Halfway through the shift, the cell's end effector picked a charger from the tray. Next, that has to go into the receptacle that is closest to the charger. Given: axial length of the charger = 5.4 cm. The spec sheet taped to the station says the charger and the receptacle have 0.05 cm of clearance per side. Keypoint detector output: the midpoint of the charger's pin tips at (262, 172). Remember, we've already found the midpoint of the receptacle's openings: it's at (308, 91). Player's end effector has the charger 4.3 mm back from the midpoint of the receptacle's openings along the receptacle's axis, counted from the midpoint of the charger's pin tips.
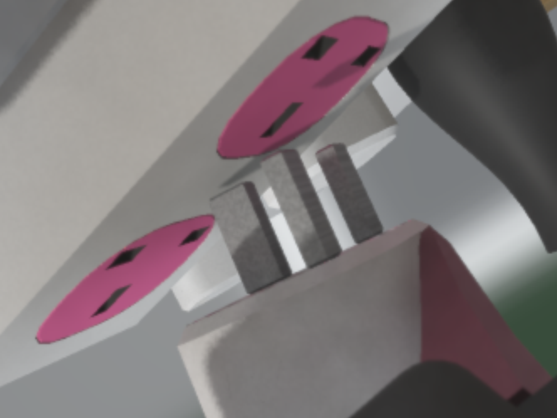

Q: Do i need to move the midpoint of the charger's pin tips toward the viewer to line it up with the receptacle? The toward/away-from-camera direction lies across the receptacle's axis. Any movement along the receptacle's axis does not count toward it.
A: Yes

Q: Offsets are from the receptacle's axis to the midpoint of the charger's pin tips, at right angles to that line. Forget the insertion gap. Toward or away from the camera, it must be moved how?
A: Toward the camera

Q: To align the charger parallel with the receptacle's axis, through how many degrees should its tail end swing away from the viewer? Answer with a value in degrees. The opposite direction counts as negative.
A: -6

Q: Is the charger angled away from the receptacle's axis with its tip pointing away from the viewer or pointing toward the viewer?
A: Toward

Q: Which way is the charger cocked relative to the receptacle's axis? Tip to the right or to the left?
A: Right

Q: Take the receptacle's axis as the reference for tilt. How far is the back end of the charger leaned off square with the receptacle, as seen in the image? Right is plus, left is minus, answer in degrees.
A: -16°

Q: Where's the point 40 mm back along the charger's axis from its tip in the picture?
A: (355, 383)

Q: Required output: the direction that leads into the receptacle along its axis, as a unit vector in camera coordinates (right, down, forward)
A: [-0.65, -0.72, 0.24]

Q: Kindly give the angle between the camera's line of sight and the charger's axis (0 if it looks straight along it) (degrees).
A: 83°

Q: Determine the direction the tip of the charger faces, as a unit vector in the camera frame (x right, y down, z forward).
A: [-0.42, -0.90, 0.16]

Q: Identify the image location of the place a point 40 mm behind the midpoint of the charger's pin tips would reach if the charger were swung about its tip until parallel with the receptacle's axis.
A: (410, 350)

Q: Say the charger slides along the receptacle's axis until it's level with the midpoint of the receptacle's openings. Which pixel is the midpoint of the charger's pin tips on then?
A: (247, 155)
